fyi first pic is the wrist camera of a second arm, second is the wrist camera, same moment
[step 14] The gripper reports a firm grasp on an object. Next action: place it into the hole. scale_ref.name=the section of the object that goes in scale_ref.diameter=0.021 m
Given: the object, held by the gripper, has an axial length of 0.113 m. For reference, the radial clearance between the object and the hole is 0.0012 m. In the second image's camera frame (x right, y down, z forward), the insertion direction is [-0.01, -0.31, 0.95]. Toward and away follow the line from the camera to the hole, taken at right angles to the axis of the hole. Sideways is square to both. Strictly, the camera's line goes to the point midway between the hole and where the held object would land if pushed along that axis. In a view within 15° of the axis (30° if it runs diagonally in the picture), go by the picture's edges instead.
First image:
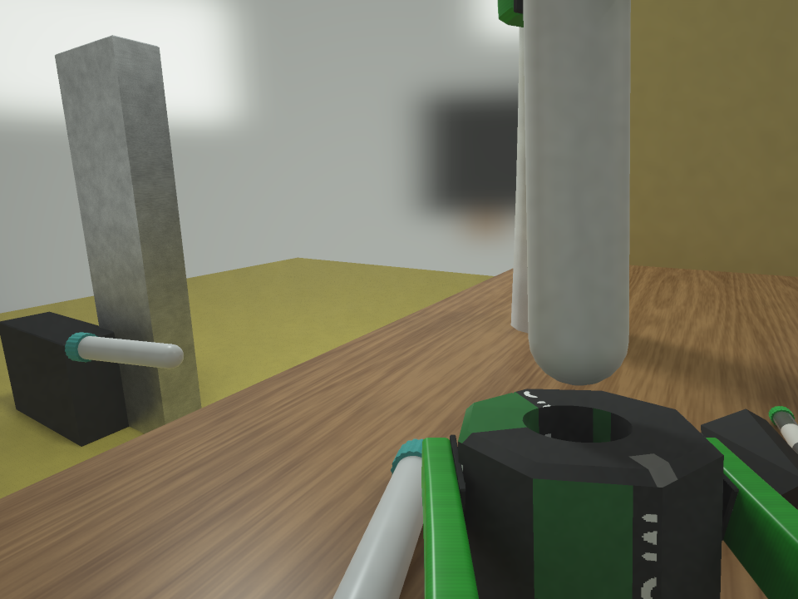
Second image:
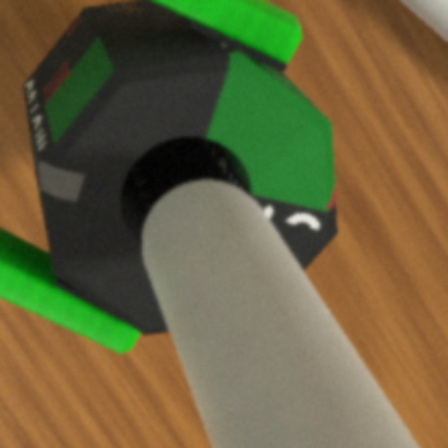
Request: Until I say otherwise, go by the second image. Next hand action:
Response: It's lined up and straight, so guide it straight in.

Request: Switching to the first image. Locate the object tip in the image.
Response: (577,383)

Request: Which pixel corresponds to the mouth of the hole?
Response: (575,422)

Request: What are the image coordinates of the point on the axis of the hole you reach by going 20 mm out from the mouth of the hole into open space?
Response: (575,335)

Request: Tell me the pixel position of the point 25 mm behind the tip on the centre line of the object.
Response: (576,272)

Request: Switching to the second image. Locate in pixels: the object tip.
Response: (194,219)

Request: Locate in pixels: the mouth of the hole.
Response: (186,198)

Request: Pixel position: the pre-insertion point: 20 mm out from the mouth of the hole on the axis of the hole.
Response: (209,245)

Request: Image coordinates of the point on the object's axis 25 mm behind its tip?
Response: (227,285)

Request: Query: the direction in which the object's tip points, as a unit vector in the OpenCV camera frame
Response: [-0.01, -0.31, 0.95]

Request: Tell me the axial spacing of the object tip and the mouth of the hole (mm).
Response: 9.1

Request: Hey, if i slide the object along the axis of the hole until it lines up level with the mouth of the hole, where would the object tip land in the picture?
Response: (184,199)

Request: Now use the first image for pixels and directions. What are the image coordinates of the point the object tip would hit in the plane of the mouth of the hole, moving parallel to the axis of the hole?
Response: (577,422)
